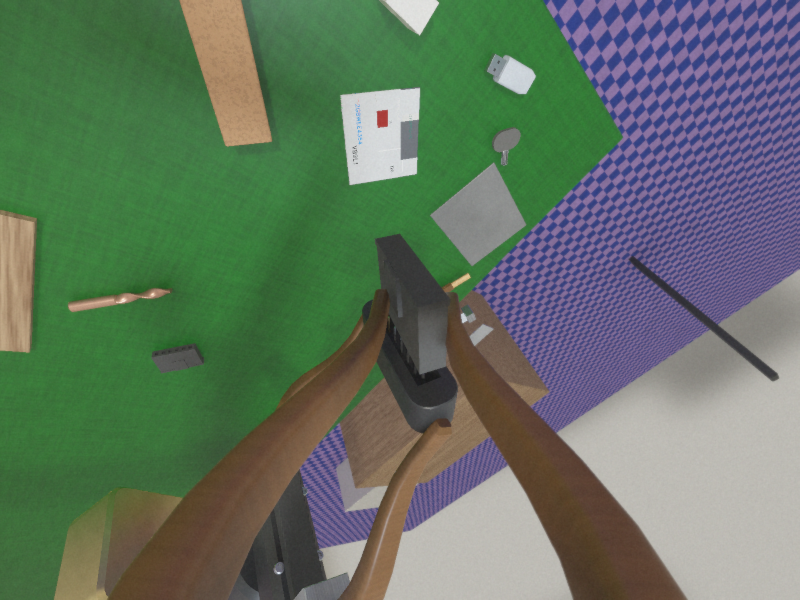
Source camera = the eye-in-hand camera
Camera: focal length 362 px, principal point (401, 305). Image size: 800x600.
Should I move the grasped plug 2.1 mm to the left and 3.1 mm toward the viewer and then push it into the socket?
No. That move goes the wrong way. Swing the grasped plug's tail end 2.8° to the right and 5.1° toward the viewer, pivoting on its leading end. Twist it 5.4° anticlockwise, as seen from its tail end. Shift the grasped plug 2.1 mm to the left and 3.1 mm away from the viewer. Then slide it straight in.

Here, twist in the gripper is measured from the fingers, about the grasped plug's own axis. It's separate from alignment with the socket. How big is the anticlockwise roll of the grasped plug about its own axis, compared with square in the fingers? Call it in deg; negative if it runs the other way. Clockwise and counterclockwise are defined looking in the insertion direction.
22.4

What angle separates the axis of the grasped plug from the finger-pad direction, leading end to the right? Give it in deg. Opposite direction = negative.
3.7
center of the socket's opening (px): (404, 340)
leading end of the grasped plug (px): (410, 330)
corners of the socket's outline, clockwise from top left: (373, 310), (394, 303), (441, 376), (417, 386)
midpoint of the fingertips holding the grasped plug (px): (416, 298)
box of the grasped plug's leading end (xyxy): [382, 296, 445, 375]
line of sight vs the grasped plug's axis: 48.0°
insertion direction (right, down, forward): [0.01, 0.73, 0.68]
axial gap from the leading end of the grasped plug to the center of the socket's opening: 8.6 mm
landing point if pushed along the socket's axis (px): (410, 347)
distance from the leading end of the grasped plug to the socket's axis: 3.8 mm
